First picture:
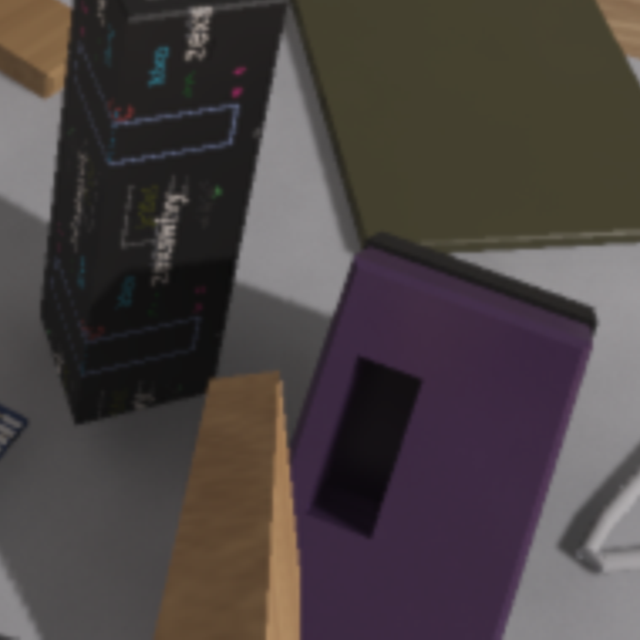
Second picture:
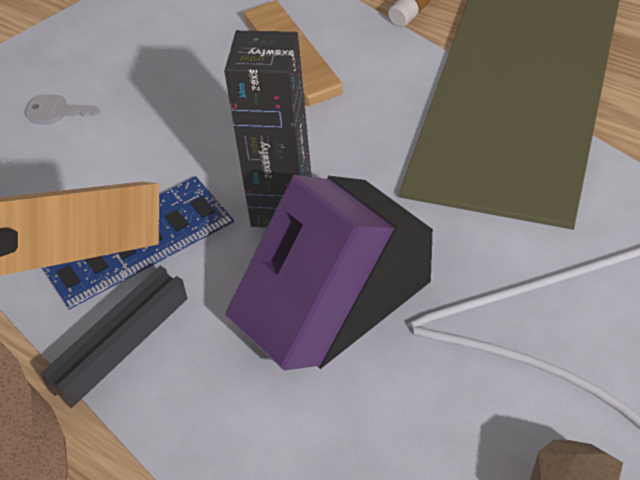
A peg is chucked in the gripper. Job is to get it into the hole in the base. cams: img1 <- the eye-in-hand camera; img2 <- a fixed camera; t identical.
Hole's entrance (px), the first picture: (364,446)
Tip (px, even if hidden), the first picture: (254,470)
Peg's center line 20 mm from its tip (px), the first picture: (249,533)
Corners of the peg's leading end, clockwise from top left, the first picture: (222,386), (269,380), (287,554), (239,560)
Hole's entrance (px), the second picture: (281,243)
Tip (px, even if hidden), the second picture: (152,212)
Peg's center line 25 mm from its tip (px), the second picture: (102,220)
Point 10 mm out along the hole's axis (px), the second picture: (265,242)
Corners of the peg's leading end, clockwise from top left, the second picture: (146,184), (158,186), (157,239), (146,238)
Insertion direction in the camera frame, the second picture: [0.60, 0.02, 0.80]
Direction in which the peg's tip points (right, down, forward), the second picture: [0.50, -0.12, 0.86]
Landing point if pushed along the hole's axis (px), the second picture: (277,219)
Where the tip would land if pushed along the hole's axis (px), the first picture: (335,383)

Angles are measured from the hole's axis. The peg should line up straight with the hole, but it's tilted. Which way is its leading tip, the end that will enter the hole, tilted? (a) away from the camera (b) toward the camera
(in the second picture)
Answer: a

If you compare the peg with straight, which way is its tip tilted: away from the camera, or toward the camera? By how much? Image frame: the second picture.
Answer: Away from the camera, 7 degrees

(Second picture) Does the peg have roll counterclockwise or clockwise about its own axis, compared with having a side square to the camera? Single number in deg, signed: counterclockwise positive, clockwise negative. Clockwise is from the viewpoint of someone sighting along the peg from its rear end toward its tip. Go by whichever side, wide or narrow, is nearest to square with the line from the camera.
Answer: -13

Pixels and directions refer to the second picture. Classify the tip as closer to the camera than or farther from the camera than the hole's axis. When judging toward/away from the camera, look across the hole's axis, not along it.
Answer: Farther

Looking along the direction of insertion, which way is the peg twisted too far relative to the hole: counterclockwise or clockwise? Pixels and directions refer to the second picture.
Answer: counterclockwise

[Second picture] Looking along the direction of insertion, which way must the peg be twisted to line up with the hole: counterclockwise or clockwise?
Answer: clockwise

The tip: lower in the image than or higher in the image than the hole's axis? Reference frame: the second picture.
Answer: Higher

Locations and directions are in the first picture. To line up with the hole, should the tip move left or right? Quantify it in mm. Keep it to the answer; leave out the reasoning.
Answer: 4 mm right

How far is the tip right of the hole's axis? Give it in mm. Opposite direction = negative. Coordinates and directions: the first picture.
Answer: -4

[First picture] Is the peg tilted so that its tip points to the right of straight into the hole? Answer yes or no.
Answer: no

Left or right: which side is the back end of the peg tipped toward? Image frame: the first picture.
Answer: Right
